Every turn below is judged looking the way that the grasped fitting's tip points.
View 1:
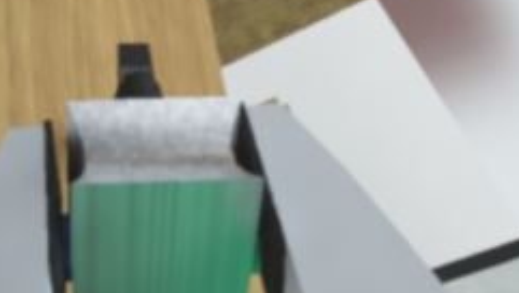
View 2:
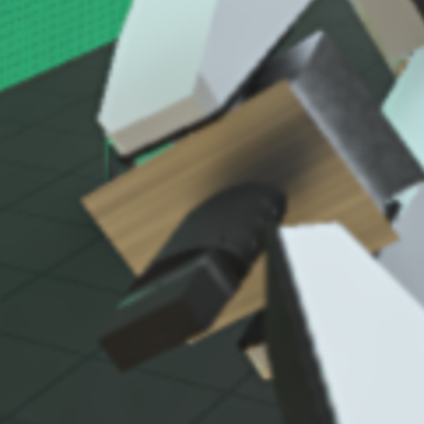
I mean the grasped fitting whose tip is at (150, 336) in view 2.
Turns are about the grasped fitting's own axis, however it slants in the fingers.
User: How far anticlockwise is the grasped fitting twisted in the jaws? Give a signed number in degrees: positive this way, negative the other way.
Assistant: -5
